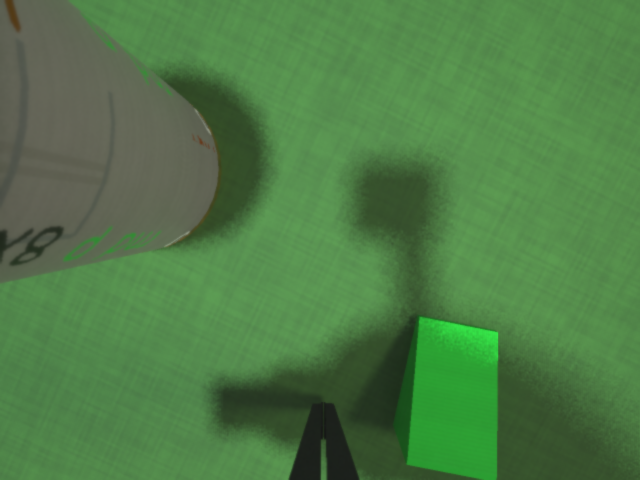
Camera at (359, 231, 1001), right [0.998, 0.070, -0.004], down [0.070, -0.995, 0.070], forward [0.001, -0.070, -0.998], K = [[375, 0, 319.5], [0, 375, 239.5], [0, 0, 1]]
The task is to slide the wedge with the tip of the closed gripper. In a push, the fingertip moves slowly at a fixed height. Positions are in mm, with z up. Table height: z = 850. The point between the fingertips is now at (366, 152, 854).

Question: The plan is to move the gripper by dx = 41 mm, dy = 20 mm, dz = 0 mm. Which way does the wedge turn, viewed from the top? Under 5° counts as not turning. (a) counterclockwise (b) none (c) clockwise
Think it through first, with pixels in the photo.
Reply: The push goes from (323, 408) to (429, 366).
In the photo, it goes mostly right.
The center of mass is at (446, 402). Projected to the push's height, it's at (443, 397).
The push's line passes above the center of mass.
Pushing right, above the center of mass, turns it clockwise.
Answer: c

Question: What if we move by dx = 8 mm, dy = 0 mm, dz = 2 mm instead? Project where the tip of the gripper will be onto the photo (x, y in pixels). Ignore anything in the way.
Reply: (343, 412)
